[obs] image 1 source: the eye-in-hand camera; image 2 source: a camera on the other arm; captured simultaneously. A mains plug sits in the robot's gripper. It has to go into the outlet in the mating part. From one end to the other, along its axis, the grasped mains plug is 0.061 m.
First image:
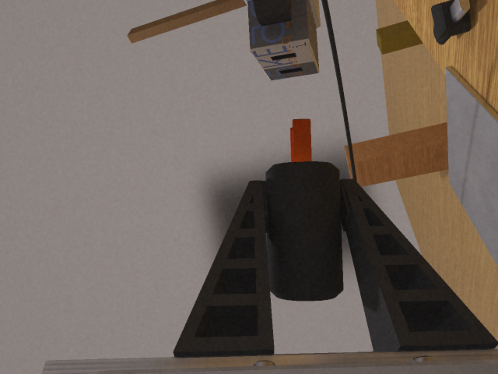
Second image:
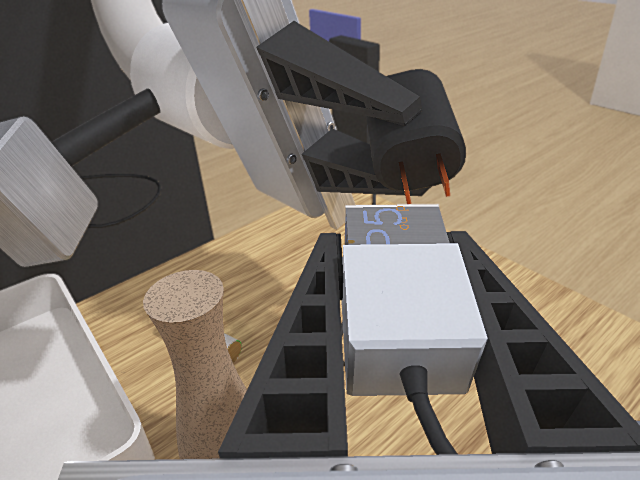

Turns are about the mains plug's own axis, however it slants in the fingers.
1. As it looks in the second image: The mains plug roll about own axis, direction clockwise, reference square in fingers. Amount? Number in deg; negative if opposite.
3

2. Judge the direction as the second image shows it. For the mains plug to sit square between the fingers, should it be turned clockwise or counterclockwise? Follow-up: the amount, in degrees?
counterclockwise, 3°

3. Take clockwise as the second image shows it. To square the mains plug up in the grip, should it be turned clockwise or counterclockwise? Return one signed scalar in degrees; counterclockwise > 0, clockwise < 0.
3
